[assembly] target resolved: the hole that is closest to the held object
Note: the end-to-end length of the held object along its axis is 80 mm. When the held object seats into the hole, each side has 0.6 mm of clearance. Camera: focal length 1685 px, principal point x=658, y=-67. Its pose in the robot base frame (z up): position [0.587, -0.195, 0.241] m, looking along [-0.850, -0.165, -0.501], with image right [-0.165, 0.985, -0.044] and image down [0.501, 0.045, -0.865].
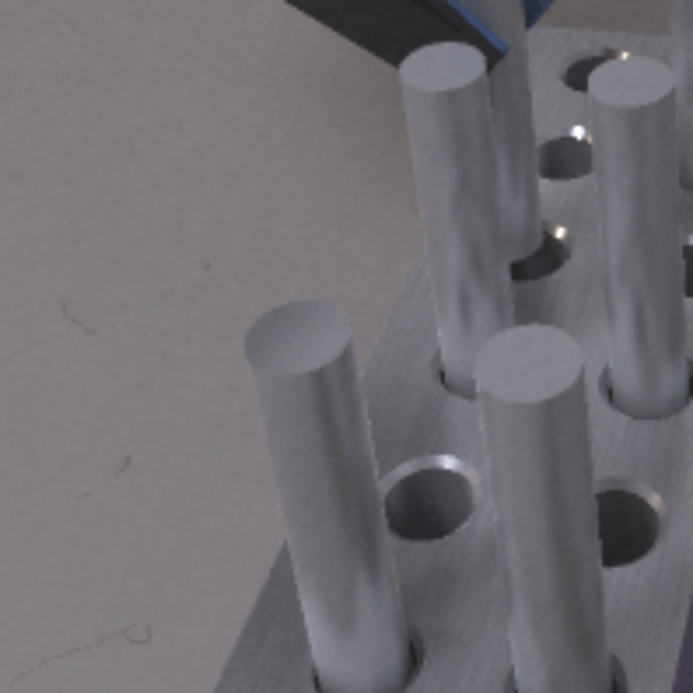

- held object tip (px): x=507, y=239
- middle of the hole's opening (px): x=526, y=249
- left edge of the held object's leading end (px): x=471, y=243
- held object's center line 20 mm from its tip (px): x=497, y=137
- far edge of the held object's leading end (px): x=505, y=216
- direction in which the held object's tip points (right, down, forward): [0.03, 0.88, 0.48]
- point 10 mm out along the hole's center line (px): x=521, y=201
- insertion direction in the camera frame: [0.04, 0.86, 0.50]
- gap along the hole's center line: 5.0 mm
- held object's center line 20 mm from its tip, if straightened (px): x=496, y=139
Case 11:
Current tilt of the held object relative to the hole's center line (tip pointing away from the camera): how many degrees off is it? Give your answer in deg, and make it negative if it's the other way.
-1
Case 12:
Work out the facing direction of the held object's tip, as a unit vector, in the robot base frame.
[0.02, -0.01, -1.00]
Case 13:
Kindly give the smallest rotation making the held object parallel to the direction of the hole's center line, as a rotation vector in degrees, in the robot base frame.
[0, 1, 0]
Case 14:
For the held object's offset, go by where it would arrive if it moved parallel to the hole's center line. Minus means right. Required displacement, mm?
-2.8 mm
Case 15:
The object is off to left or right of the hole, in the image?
Left
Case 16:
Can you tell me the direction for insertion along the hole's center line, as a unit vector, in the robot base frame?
[0.00, 0.00, -1.00]
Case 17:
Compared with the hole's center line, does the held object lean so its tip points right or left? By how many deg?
1 degree left
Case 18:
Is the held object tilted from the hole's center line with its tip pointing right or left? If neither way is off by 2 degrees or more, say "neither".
neither
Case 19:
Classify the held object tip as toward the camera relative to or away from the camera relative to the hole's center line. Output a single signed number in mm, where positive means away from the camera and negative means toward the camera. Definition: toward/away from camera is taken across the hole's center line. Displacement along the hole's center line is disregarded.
-2.8
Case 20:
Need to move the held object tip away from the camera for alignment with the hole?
yes
